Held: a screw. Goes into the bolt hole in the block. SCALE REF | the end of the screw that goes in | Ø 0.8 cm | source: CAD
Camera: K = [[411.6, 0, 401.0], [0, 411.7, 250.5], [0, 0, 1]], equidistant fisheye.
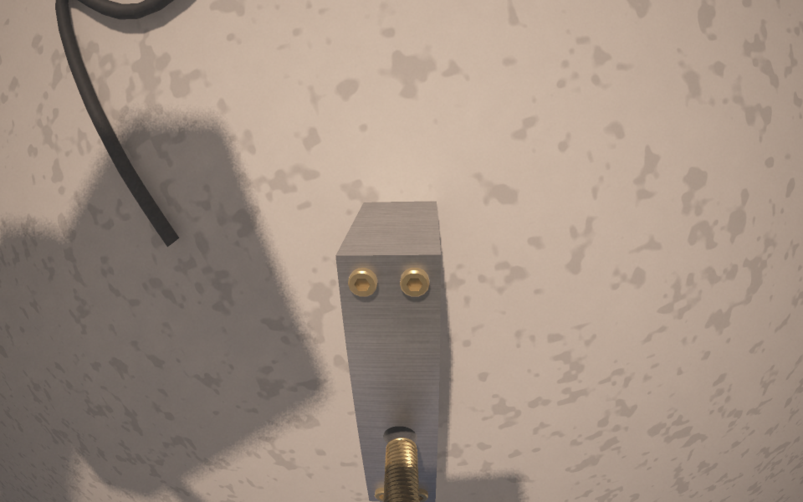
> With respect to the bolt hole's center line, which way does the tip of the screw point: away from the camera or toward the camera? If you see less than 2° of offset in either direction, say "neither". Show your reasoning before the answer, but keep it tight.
If it were straight, the screw would be seen about 50° from end-on
It's seen about 44° from end-on
Its rear end leans 50 - 44 = 6° toward the camera, so its tip points away from the camera
=> away
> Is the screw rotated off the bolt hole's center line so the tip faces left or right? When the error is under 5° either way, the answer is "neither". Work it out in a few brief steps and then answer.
Tip at [401, 447]
10 mm back along its center line: [401, 476]
If it were straight, that would be at [399, 479]
The difference has a component of 2.3 px right
At about 4.31 px/mm, that's 2.3 / 4.31 = 0.5 mm
Its rear end leans asin(0.5 / 10) = 3° that way, so its tip points left
=> neither
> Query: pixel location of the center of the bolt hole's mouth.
[400, 437]
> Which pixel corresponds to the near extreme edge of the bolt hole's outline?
[401, 426]
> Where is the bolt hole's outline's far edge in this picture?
[399, 447]
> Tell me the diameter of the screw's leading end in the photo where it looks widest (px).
31 px
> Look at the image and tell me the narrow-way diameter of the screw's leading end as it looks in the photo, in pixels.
21 px
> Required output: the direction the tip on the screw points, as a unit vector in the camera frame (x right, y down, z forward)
[0.00, -0.29, 0.96]
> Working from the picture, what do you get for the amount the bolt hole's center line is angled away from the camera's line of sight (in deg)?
49°
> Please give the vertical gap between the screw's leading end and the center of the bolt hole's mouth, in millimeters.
3.9 mm
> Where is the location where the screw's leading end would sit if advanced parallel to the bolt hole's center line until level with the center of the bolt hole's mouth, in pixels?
[402, 436]
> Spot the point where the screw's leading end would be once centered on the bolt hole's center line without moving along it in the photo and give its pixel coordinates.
[399, 448]
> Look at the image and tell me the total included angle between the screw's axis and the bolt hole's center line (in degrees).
7°
